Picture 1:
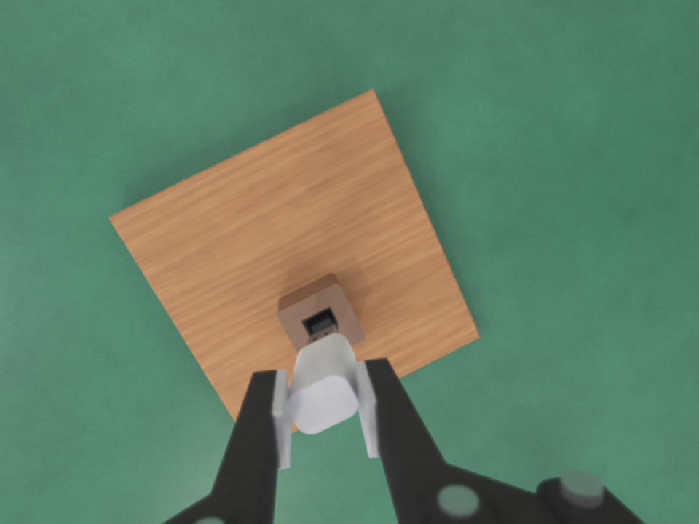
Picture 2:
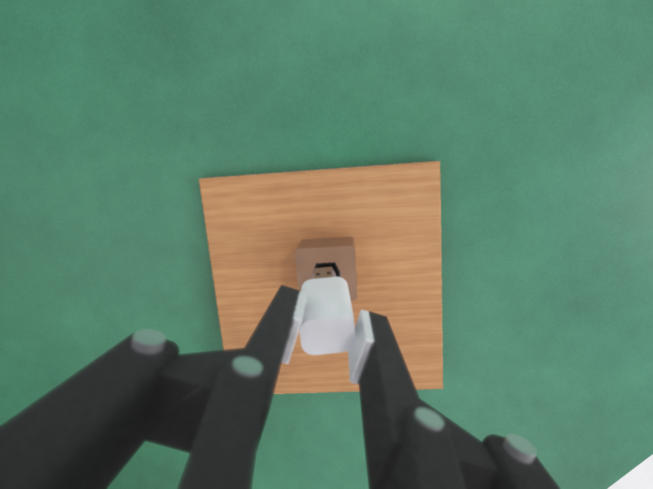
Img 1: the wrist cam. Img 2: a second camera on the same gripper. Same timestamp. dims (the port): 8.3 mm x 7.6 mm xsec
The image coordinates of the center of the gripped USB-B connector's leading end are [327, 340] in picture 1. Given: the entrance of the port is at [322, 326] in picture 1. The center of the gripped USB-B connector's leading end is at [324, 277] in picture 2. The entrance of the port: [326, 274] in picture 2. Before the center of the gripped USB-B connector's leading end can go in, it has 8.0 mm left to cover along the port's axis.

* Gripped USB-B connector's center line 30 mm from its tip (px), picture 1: [323, 387]
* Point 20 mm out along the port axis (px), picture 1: [328, 352]
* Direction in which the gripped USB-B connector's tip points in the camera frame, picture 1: [-0.02, -0.17, 0.99]
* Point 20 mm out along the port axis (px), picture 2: [322, 295]
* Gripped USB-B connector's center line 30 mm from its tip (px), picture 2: [326, 320]
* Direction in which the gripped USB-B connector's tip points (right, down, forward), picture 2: [-0.03, -0.31, 0.95]
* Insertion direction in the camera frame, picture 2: [0.06, -0.24, 0.97]
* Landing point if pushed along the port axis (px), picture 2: [325, 270]
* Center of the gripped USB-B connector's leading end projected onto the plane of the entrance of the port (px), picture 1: [325, 331]
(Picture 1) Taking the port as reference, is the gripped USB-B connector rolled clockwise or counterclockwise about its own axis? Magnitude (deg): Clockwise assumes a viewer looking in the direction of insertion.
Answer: Counterclockwise, 1°
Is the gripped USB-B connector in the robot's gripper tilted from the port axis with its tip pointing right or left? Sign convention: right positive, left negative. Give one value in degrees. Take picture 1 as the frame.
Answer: 6
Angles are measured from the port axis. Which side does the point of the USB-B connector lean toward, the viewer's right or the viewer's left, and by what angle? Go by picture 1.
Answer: The viewer's right, 6°
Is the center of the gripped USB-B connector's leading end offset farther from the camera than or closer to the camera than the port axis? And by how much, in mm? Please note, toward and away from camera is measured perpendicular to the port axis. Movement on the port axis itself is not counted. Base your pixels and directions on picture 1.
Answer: Farther, 2 mm
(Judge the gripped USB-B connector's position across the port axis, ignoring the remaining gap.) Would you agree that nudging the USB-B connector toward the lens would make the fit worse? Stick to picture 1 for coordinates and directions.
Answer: No
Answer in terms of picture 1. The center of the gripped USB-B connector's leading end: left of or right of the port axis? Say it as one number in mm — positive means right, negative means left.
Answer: 1
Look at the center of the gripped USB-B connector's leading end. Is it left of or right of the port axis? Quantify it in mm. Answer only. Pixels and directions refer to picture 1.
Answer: Right, 1 mm
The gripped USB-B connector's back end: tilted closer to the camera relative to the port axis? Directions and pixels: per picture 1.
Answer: Yes
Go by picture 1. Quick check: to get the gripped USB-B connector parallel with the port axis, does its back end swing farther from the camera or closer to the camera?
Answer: Farther
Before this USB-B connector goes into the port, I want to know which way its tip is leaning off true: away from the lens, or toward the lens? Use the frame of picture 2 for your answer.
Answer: Toward the lens
